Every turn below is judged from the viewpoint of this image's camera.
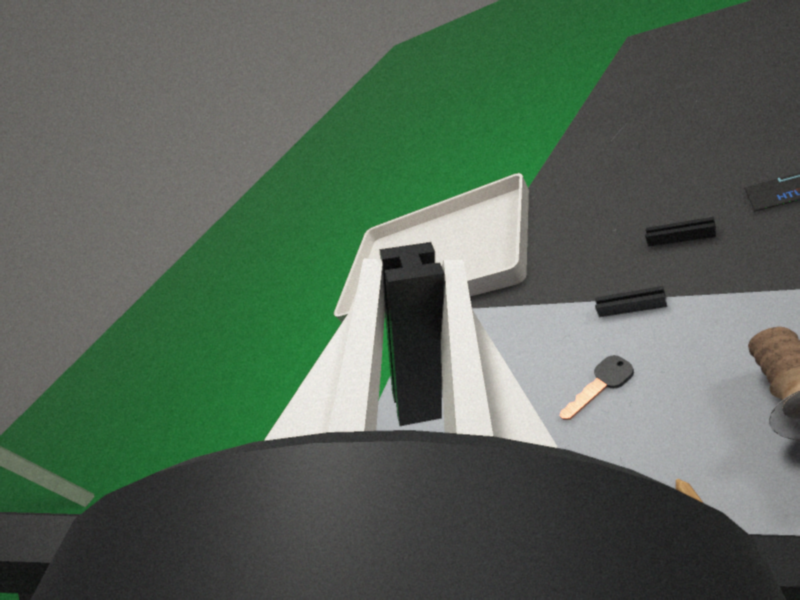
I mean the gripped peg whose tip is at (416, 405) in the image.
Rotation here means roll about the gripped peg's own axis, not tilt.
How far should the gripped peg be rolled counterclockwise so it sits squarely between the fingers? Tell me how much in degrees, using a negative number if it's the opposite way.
-13
